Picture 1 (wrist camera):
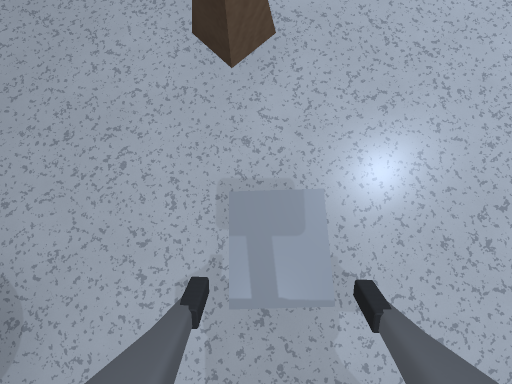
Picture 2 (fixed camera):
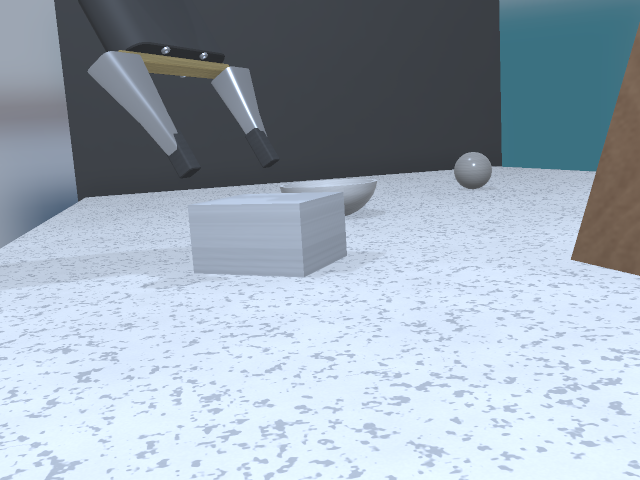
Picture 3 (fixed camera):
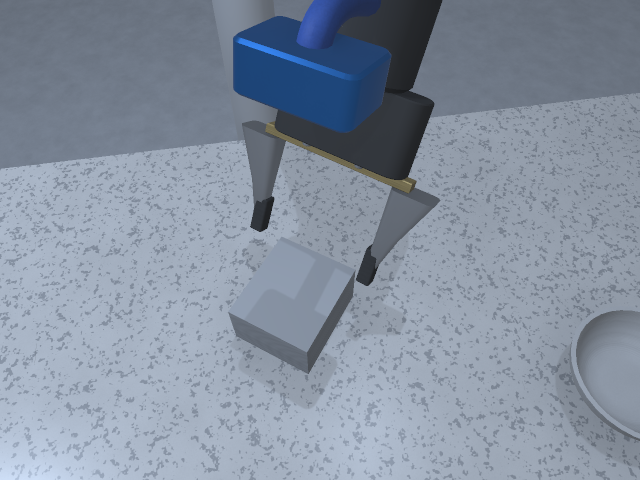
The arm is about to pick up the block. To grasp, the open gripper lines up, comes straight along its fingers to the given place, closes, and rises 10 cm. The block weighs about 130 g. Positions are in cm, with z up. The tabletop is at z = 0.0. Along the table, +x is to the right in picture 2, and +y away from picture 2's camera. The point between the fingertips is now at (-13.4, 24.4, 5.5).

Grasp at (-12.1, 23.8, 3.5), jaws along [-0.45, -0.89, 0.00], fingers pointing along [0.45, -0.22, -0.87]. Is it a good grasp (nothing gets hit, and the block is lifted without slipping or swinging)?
Yes
